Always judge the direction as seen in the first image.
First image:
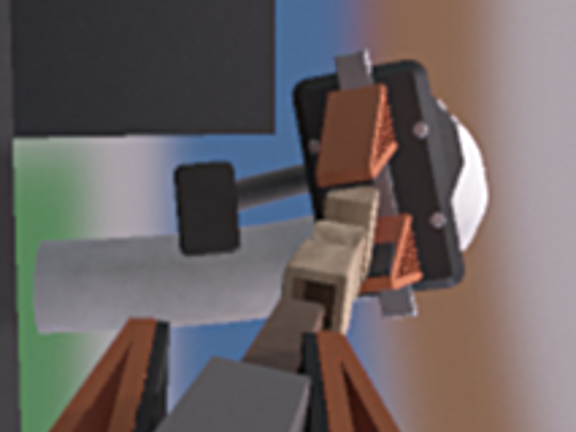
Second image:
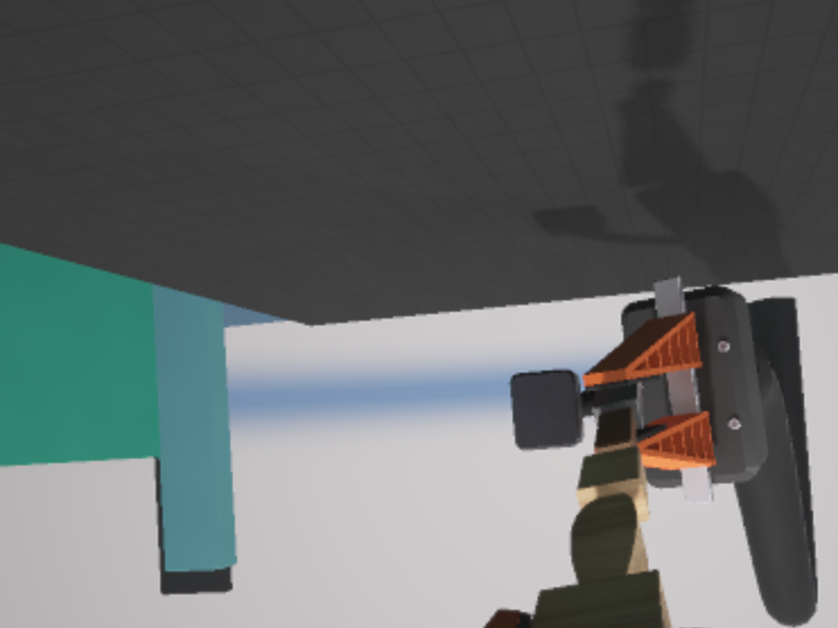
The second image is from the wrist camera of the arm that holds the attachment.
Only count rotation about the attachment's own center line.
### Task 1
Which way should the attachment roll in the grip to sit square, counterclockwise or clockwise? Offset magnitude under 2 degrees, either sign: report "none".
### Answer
Counterclockwise
